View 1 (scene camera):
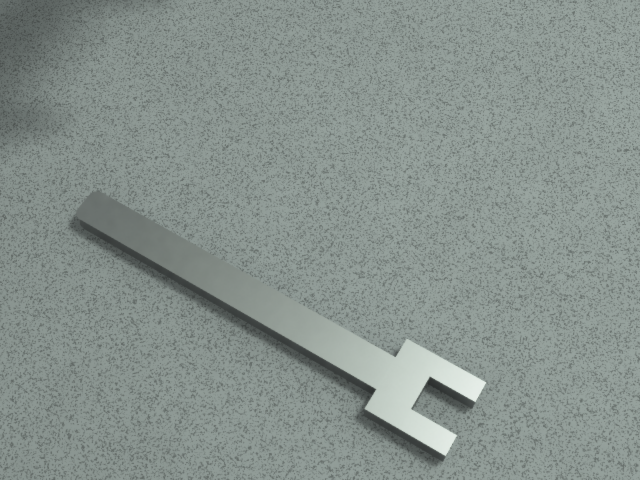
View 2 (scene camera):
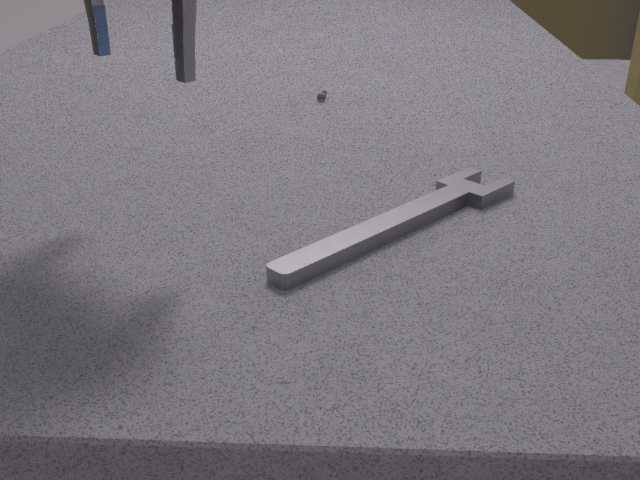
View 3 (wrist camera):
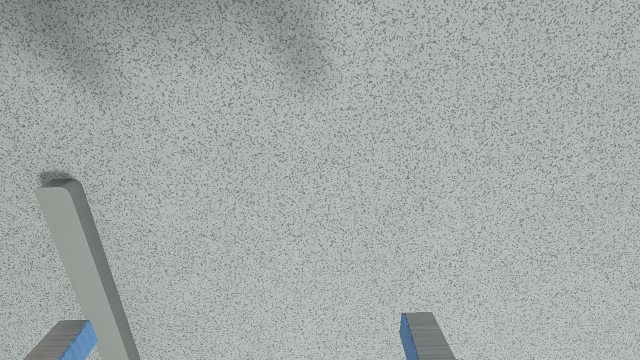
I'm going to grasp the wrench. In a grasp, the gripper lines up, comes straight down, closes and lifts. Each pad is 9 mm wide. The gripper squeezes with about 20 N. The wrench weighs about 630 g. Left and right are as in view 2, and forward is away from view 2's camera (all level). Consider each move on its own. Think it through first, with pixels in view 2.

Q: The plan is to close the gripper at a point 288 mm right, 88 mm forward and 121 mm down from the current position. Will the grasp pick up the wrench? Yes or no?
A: Open fingertips: (449, 165) and (544, 195)
Their height above the table: 4 mm
Way in: clear.
Between the pads: nothing. They close 3 mm to the side of it.
Answer: No

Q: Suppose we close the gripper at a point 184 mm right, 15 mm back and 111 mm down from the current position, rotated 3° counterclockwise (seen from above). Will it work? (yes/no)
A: Open fingertips: (340, 198) and (444, 235)
Their height above the table: 15 mm
Way in: clear.
Between the pads: nothing. They close 2 mm short of it.
Answer: no

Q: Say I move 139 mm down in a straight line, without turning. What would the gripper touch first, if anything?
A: Path of the gripper's tip: (141, 66) to (158, 239)
Height above the table: 126 mm to -14 mm
After 126 mm, a finger hits the table at (199, 242).
Answer: The table

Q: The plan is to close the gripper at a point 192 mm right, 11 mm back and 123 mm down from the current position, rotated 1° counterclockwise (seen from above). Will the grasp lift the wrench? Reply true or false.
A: Open fingertips: (350, 209) and (451, 247)
Their height above the table: 3 mm
Way in: clear.
The fingers overlap it by 10 mm from their tips.
Width at the pads: 21 mm
Once gripped, the pads press on it head-on.
Weight: about 630 g
Center of mass: (407, 218), 13 mm horizontally from the middle of where it's gripped
The pads can hold that.
Answer: true
